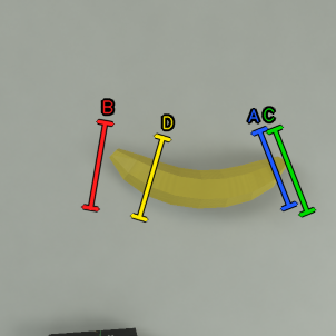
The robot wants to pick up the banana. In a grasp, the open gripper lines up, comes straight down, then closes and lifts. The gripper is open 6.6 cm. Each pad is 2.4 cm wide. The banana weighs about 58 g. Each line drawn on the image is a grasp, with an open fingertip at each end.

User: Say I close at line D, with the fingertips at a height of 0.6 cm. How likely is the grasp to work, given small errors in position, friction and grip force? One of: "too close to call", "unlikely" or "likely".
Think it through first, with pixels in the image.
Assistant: Open fingertips: (139, 217) and (162, 137)
Way in: clear.
The fingers overlap it by 1.9 cm from their tips.
Width at the pads: 2.9 cm
Once gripped, the pads press on it head-on.
Weight: about 58 g
Center of mass: (198, 181), 3.7 cm horizontally from the middle of where it's gripped
The pads can hold that.
Answer: likely
